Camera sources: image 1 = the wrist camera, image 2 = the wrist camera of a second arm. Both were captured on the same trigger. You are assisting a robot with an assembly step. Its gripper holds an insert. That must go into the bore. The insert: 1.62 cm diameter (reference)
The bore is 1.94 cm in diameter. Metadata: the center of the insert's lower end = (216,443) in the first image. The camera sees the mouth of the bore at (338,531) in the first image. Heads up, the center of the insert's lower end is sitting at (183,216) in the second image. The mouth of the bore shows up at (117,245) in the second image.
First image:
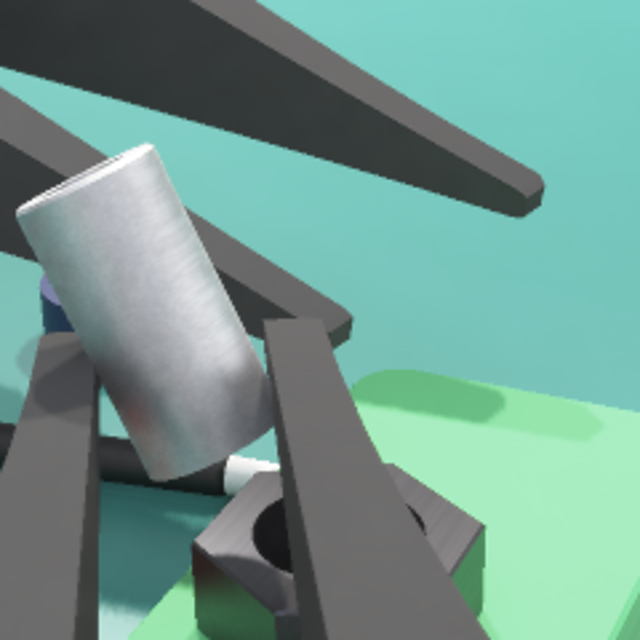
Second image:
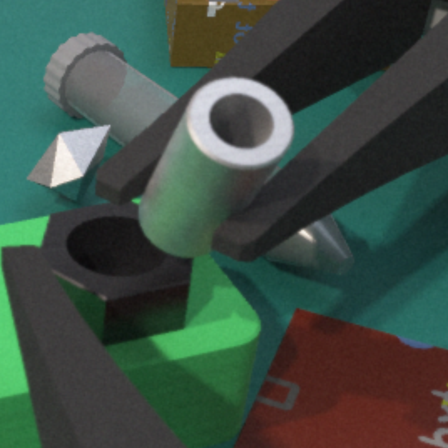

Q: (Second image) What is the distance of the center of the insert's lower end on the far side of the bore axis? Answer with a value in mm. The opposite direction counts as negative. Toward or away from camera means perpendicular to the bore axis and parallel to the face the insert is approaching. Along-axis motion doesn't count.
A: -7
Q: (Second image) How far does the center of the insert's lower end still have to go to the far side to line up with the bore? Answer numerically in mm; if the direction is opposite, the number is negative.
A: 7
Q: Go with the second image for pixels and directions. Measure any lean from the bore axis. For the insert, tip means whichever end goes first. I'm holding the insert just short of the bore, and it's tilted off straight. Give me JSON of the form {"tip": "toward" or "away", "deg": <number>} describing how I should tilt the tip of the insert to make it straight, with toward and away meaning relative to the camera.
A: {"tip": "toward", "deg": 26}
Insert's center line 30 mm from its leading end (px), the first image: (90,192)
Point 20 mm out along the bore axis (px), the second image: (124,156)
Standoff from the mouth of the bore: 13 mm
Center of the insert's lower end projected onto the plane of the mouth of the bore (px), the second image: (176,272)
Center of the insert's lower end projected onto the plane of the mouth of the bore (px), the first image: (221,541)
